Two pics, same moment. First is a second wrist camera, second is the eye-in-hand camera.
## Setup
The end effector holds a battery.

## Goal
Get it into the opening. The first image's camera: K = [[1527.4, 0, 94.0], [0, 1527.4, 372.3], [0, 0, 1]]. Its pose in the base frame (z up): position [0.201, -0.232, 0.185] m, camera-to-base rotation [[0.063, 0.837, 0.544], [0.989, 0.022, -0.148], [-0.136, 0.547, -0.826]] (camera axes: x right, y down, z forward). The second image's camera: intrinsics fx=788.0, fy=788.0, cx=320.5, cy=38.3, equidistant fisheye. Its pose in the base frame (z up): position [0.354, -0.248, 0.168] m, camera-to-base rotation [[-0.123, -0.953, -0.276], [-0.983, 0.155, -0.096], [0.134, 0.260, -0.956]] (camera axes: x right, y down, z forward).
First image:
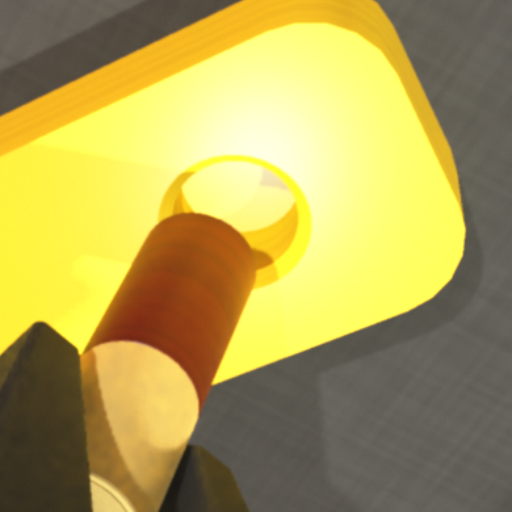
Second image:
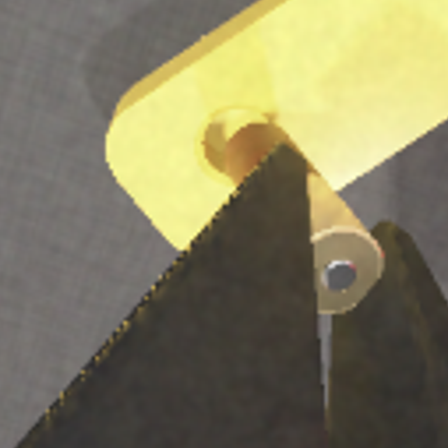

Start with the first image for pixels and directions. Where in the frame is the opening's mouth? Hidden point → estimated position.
[234, 224]
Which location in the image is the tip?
[199, 263]
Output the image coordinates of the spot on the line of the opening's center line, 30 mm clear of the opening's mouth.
[217, 354]
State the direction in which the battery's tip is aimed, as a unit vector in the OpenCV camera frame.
[0.30, -0.56, 0.77]
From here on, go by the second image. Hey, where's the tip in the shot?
[258, 154]
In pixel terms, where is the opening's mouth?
[239, 146]
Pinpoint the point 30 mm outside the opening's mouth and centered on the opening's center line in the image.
[246, 213]
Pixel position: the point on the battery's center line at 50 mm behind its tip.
[337, 272]
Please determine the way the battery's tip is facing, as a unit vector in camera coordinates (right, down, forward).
[-0.30, -0.21, 0.93]
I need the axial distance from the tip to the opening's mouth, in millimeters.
7.9 mm
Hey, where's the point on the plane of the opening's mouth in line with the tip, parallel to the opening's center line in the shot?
[256, 139]
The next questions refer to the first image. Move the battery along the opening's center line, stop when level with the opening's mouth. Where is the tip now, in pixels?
[204, 232]
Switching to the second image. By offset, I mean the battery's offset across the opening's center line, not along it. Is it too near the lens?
Yes
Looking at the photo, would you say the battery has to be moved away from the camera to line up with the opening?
Yes
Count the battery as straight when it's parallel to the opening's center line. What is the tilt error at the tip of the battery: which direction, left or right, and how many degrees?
Left, 10°
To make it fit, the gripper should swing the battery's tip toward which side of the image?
Right
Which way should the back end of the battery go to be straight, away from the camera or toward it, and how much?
Away from the camera, 2 degrees.
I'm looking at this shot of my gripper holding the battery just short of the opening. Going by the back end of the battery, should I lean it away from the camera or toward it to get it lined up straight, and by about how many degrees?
Away from the camera, 2°
